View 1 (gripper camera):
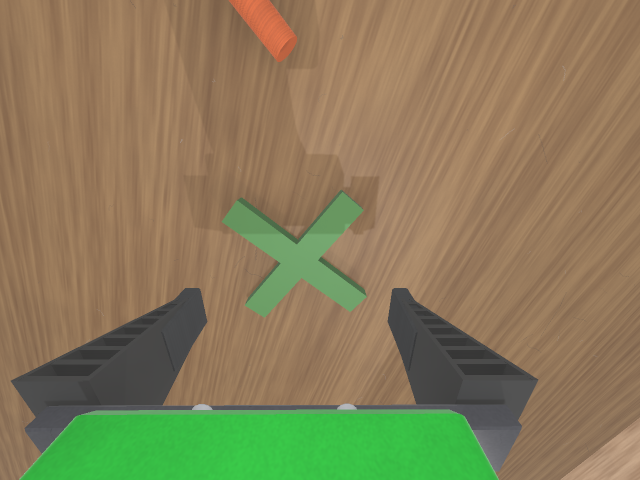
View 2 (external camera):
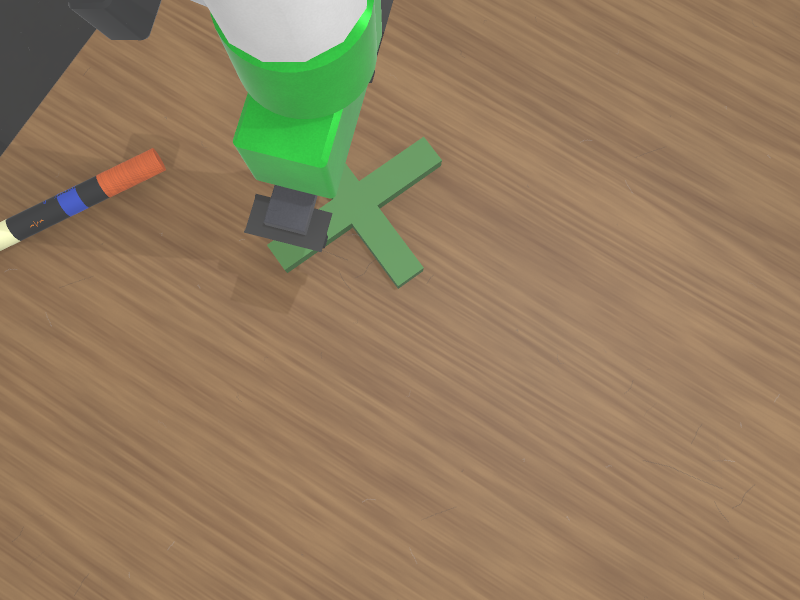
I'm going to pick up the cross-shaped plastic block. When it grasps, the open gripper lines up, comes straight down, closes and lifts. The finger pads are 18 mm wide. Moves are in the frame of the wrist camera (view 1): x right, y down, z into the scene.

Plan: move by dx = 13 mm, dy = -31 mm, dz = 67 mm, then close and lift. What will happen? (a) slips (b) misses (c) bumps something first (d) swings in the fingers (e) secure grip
c

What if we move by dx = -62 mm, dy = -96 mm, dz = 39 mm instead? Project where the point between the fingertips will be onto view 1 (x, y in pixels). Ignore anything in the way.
(209, 144)

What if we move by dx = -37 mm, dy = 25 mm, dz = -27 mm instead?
(192, 392)

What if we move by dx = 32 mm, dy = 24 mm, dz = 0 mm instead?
(363, 355)

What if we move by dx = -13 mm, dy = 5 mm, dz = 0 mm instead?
(271, 315)
